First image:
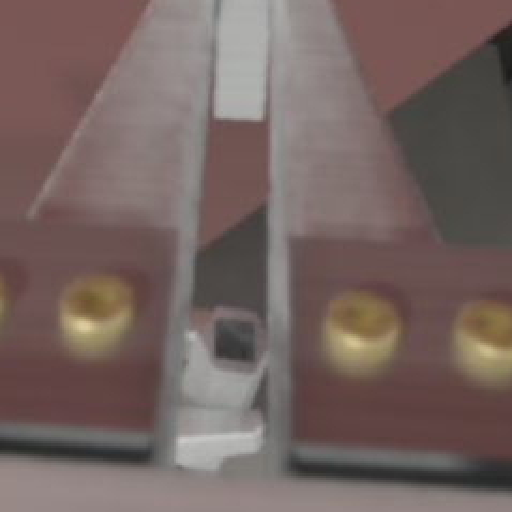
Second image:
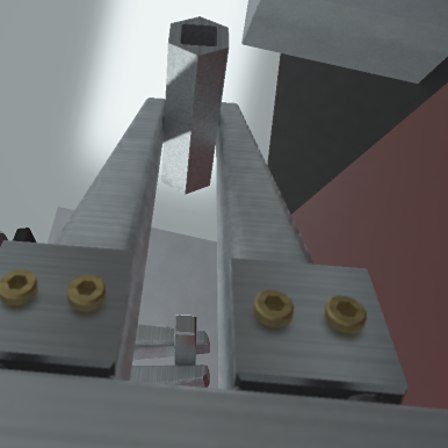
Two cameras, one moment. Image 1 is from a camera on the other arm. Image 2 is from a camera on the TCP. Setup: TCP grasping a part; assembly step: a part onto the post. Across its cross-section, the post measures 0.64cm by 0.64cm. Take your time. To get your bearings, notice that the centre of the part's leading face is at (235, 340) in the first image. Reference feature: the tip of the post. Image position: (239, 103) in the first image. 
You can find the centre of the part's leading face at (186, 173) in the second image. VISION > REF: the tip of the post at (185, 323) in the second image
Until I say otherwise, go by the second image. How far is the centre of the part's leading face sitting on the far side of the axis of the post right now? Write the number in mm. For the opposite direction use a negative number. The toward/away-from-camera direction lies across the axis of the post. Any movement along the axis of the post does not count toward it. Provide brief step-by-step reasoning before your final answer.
The second image: leading end at (186, 173), post at (185, 323)
The first image: leading end at (235, 340), post at (239, 103)
Let g be the gap along the axis, d the offset away from the second image's camera, and s the offset to the right in the second image
s ≈ 0.5 mm
In the second image it looks 32.4 mm out along the axis: 0.56 g + 0.83 d = 32.4
In the first image it looks 1.3 mm across the axis (right is positive): 1.0 d + 0.05 s = 1.3
Solving: g = 56.0 mm, d = 1.3 mm
So: 1.3
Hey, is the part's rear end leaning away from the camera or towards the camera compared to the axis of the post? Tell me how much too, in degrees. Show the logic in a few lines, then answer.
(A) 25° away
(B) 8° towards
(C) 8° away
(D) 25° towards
If it were straight, the part would be seen about 49° from end-on
It's seen about 41° from end-on
Its rear end leans 49 - 41 = 8° towards the camera, so its leading end points away from the camera
So: B
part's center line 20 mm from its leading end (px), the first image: (216, 393)
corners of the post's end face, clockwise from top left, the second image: (176, 315), (194, 315), (194, 332), (175, 331)
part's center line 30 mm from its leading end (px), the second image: (195, 74)
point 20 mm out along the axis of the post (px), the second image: (184, 278)
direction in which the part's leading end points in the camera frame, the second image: [-0.04, 0.75, 0.66]
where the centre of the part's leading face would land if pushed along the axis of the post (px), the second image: (187, 319)
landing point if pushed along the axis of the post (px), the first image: (249, 101)
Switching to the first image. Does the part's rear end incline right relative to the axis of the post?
no
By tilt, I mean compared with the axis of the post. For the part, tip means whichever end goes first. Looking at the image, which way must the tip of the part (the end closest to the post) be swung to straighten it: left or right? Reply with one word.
left
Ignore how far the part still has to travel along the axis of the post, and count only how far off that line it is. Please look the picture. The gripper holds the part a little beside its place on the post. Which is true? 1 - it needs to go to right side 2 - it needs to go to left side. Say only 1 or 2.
2
